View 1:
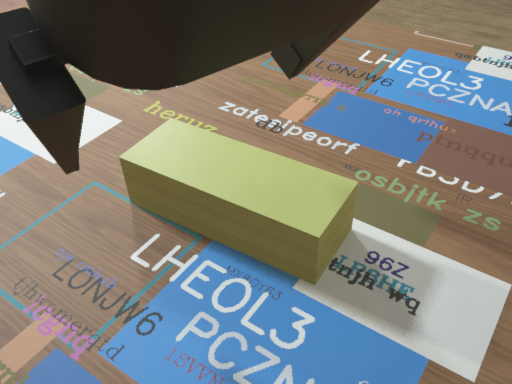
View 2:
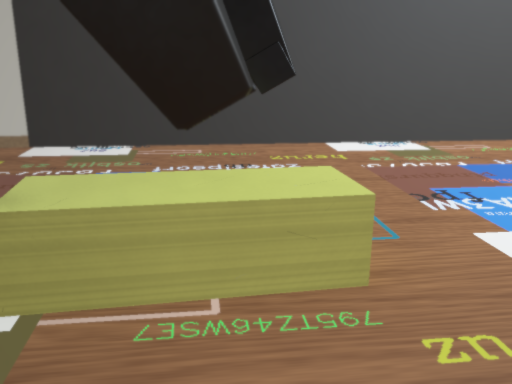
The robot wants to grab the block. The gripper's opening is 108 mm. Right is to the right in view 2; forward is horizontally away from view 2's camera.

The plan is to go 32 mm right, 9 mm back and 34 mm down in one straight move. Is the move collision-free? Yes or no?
Yes
